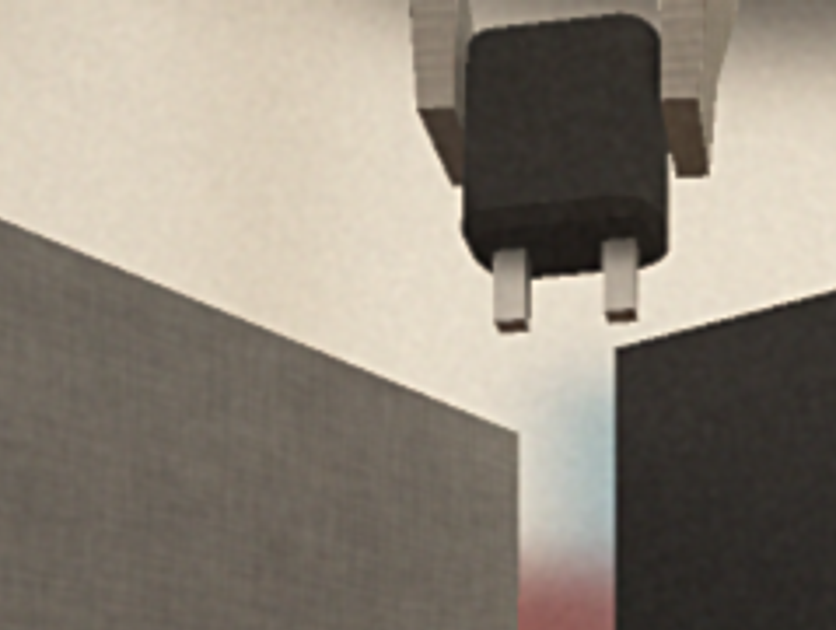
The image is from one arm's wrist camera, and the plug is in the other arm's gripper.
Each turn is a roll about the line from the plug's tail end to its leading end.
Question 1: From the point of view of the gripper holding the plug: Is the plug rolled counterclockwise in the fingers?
No
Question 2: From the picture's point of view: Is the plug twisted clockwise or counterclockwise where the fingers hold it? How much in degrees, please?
Counterclockwise, 4 degrees
